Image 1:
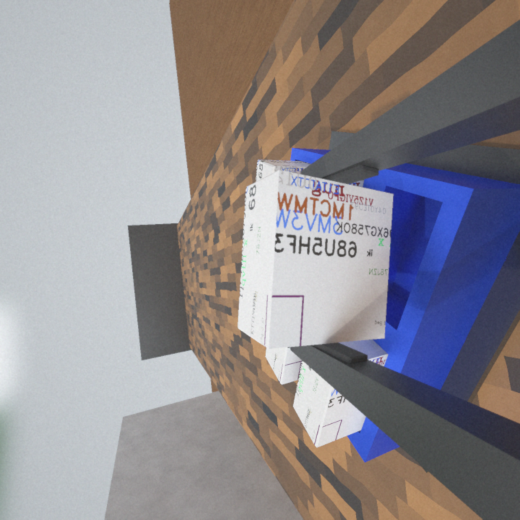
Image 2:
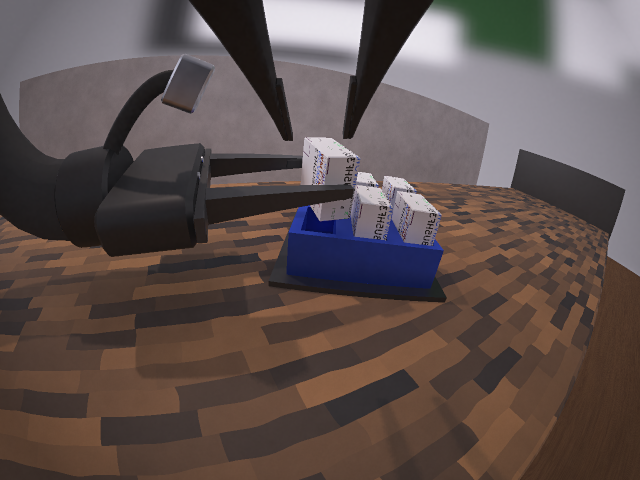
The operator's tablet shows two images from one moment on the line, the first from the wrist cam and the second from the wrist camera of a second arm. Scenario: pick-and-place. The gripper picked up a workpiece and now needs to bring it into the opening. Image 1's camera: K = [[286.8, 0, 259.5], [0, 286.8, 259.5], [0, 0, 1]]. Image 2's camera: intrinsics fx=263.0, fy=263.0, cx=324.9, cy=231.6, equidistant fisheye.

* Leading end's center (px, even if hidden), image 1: (365, 264)
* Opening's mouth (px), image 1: (391, 258)
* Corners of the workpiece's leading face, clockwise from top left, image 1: (349, 205), (392, 196), (384, 335), (342, 321)
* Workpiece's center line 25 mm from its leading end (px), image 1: (316, 261)
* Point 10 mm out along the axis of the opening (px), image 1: (373, 260)
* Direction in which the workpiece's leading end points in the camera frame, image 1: [0.90, 0.05, 0.43]
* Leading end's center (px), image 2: (322, 203)
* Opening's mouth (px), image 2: (320, 218)
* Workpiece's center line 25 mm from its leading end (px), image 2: (326, 176)
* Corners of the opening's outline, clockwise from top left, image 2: (307, 206), (335, 209), (335, 234), (300, 230)
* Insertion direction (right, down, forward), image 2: [-0.11, 0.91, 0.41]
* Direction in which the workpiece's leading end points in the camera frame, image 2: [-0.11, 0.83, 0.55]
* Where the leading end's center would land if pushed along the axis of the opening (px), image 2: (321, 218)
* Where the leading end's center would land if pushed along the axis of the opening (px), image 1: (388, 261)
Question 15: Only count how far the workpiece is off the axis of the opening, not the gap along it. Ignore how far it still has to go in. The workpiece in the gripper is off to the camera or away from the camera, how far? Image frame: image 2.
Away from the camera, 1.8 mm.
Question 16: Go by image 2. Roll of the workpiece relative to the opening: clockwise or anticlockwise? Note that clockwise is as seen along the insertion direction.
Anticlockwise
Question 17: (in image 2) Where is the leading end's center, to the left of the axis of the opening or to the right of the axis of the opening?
Right
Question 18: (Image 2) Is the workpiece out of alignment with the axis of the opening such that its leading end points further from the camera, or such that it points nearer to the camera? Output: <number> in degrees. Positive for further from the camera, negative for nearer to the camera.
9
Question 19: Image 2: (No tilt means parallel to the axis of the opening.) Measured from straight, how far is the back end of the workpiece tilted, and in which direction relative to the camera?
9°, toward the camera
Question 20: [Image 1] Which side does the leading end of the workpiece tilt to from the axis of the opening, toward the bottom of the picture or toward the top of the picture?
Down
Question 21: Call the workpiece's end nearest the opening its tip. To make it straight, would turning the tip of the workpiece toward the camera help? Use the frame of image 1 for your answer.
Yes
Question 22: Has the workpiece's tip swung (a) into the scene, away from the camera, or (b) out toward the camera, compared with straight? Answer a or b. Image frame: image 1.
a
